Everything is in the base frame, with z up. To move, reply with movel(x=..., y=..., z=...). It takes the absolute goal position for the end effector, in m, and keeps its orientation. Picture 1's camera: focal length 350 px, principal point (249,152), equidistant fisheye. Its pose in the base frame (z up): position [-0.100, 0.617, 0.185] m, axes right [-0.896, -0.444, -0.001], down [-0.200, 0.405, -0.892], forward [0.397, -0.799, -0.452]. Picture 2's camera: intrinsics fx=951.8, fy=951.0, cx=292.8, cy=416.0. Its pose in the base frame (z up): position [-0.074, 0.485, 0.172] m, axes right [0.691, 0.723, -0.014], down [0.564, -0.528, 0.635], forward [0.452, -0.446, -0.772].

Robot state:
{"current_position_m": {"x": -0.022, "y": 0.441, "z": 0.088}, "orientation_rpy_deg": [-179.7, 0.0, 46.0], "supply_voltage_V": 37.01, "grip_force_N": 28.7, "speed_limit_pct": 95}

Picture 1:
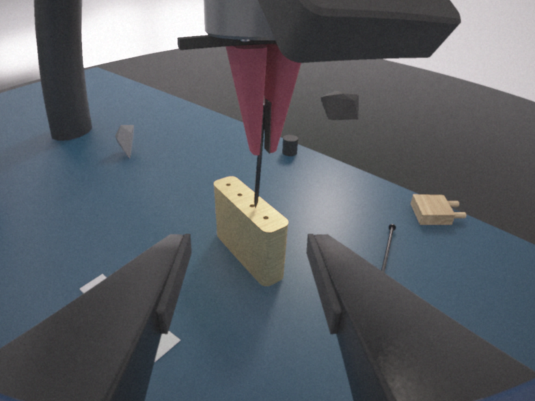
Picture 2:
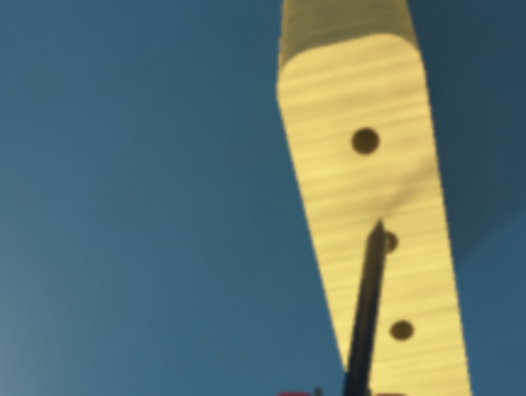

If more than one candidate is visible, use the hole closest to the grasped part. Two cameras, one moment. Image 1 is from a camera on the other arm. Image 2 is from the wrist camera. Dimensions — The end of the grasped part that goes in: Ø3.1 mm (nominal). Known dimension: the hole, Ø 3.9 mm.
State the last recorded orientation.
[-179.7, 0.0, 46.0]

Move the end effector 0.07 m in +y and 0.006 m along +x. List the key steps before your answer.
Now at {"x": -0.022, "y": 0.441, "z": 0.088}
Move by {"x": 0.006, "y": 0.070, "z": 0.000}
x: -0.022 + 0.006 = -0.016
y: 0.441 + 0.070 = 0.511
z: 0.088 + 0.000 = 0.088
Answer: movel(x=-0.016, y=0.511, z=0.088)
